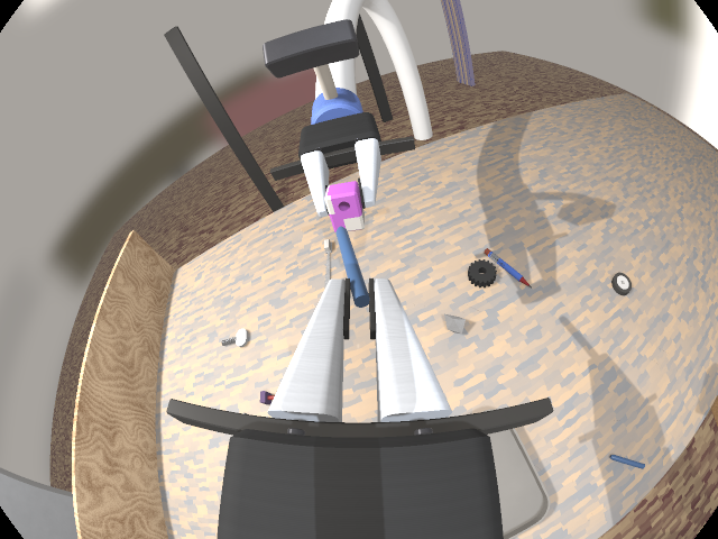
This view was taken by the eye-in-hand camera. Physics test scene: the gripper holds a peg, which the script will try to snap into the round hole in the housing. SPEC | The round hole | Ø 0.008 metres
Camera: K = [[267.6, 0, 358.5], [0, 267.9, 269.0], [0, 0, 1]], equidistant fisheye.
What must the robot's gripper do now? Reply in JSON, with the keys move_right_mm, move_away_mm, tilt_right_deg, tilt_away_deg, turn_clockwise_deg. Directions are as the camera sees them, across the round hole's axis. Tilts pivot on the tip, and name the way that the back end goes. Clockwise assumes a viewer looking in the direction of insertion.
{"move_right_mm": 0.3, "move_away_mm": 0.3, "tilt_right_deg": -11, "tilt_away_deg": 10, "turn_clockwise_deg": 0}
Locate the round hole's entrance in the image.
[344, 206]
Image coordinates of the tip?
[340, 229]
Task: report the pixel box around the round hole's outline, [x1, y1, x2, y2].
[338, 201, 350, 211]
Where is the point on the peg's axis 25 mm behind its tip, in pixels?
[347, 251]
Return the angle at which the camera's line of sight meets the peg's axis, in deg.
29
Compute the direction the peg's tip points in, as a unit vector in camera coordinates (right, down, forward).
[-0.19, -0.59, 0.79]
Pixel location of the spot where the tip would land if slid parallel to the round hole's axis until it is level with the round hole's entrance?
[343, 206]
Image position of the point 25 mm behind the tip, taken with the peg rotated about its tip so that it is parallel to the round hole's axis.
[337, 257]
